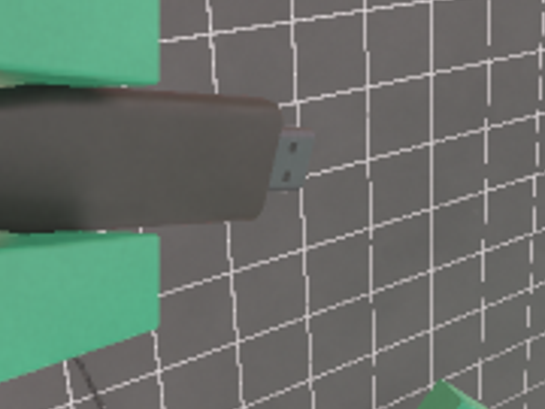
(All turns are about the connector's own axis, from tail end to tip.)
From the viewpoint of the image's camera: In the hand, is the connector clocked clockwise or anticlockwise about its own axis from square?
Clockwise
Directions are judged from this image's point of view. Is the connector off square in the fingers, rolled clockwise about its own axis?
Yes
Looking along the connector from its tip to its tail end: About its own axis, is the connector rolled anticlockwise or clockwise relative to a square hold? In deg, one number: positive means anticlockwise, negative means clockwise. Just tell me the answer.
19
